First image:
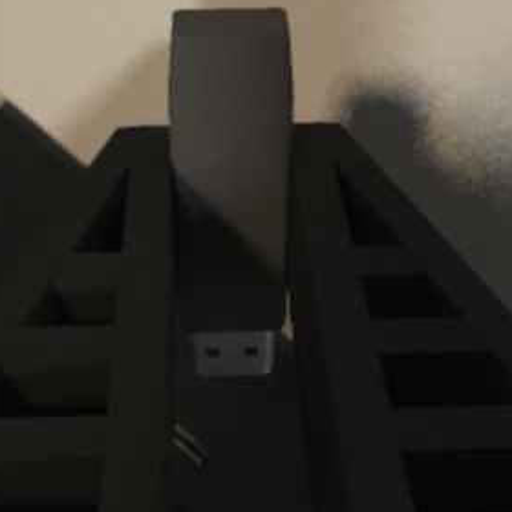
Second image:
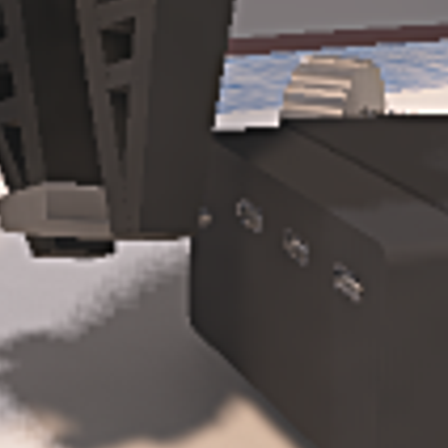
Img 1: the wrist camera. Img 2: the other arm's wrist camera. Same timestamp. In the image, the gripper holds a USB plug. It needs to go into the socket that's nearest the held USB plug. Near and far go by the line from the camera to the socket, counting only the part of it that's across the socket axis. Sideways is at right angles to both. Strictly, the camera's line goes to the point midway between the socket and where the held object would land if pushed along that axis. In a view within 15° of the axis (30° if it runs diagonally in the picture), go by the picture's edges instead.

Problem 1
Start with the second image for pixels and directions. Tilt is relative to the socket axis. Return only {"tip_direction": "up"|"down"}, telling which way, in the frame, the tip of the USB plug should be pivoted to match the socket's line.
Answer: {"tip_direction": "up"}

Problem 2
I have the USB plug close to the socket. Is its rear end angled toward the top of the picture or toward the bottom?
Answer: Top

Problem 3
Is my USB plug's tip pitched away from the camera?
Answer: Yes.

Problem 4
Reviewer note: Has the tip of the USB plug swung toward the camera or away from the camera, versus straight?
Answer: The tip has swung 34° away from the camera.

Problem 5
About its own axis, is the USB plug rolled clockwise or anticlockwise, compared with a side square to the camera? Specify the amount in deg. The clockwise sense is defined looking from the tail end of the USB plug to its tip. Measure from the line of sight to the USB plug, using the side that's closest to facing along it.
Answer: Can't tell exactly from this view: somewhere between 7 deg anticlockwise and 45 deg anticlockwise. A closer look or another angle would help.

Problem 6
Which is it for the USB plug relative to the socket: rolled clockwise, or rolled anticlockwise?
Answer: anticlockwise

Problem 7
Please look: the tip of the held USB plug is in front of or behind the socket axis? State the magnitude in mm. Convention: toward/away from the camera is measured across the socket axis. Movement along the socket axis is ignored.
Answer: in front, 0.7 mm
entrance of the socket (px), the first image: (180, 437)
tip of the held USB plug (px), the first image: (231, 368)
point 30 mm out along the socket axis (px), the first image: (358, 238)
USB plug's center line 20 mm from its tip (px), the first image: (230, 203)
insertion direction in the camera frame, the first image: [-0.56, 0.69, 0.45]
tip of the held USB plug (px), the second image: (189, 221)
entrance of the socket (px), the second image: (250, 215)
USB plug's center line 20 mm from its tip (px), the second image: (105, 214)
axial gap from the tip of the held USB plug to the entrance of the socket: 10.4 mm
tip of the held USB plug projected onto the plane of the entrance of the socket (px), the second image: (252, 216)
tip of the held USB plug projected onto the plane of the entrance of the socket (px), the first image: (174, 432)
